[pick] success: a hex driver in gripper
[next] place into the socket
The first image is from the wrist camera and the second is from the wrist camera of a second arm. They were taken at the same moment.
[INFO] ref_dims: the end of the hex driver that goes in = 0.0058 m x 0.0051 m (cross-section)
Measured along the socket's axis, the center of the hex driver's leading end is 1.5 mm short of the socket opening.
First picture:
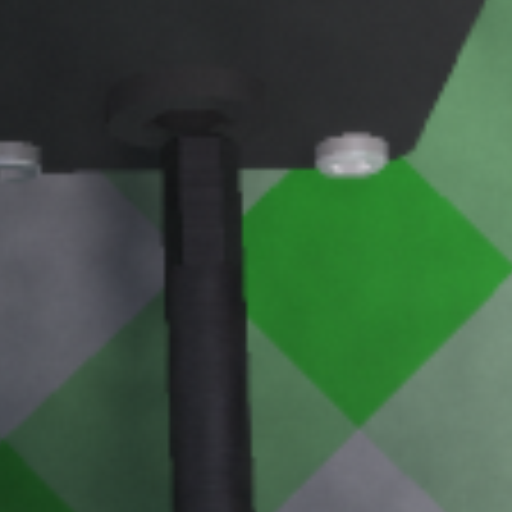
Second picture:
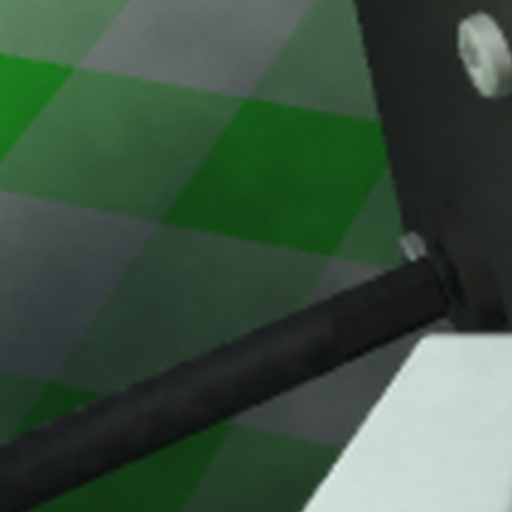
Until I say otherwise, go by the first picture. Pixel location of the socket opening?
(189, 124)

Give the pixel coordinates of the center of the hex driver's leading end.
(199, 141)

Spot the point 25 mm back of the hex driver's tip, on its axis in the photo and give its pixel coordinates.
(212, 476)

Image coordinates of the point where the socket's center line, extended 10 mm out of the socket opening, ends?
(193, 253)

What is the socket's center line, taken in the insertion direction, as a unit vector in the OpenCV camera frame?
[-0.05, -0.96, 0.29]

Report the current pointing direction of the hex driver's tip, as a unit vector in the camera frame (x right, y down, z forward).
[-0.05, -0.96, 0.29]

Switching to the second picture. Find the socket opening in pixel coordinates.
(450, 274)

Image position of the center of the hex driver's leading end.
(437, 285)

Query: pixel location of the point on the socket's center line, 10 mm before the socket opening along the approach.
(342, 323)

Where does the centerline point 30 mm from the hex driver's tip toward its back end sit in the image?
(98, 438)

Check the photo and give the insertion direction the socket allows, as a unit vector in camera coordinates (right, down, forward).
[0.86, -0.37, 0.36]

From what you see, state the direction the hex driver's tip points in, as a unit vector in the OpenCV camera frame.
[0.86, -0.37, 0.36]

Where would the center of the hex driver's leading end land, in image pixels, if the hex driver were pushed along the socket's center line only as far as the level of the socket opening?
(453, 278)

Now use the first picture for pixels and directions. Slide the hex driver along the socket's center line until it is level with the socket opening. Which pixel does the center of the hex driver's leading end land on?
(199, 123)

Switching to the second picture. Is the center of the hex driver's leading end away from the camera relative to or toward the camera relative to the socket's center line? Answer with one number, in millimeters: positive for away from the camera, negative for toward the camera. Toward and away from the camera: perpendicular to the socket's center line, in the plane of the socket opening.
-0.6
